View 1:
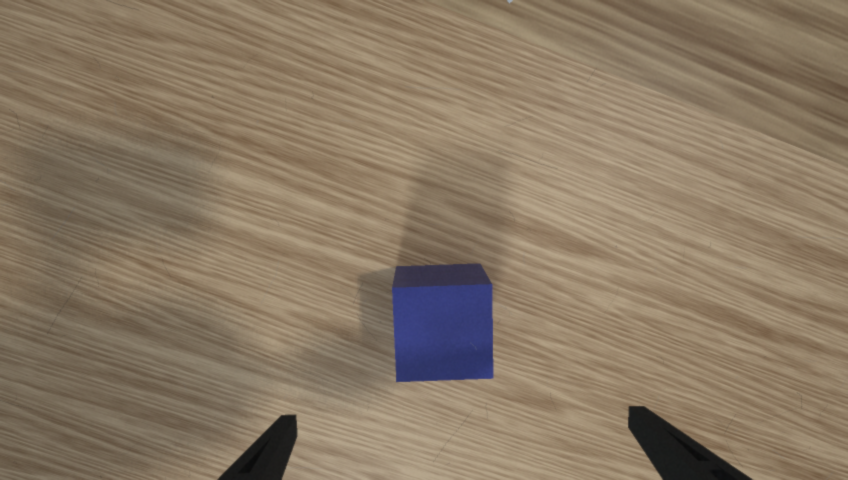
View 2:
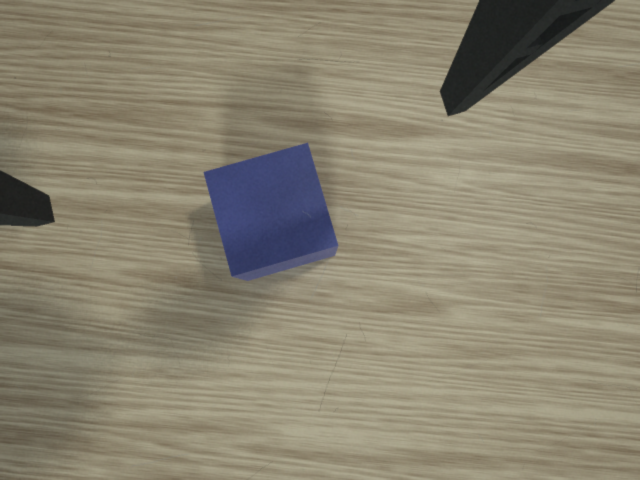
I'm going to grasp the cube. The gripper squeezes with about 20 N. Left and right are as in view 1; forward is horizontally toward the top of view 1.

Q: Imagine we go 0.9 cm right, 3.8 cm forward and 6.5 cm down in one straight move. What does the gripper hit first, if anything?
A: Nothing
